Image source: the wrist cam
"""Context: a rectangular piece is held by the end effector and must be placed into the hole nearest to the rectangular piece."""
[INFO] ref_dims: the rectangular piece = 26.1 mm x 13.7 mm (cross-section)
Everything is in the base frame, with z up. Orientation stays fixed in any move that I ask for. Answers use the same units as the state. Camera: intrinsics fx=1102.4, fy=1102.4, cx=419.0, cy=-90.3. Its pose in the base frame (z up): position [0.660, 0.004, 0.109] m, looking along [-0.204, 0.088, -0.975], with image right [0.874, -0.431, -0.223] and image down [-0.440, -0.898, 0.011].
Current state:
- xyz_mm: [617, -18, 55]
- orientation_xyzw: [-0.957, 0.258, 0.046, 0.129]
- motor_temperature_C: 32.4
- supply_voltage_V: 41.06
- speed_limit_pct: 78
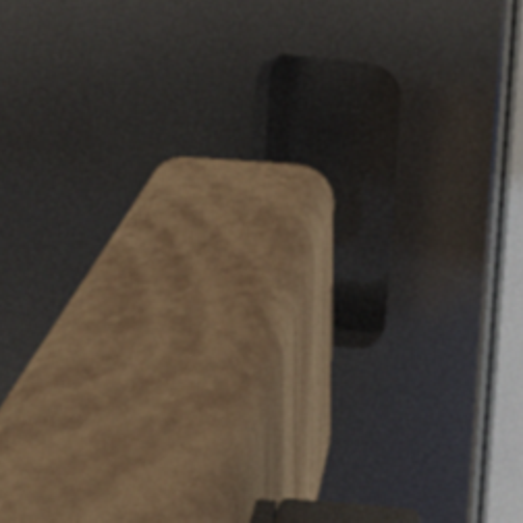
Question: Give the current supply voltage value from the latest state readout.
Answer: 41.06 V
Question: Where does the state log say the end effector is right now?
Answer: [617, -18, 55]
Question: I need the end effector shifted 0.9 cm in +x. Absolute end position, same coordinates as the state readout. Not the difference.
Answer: [626, -18, 55]
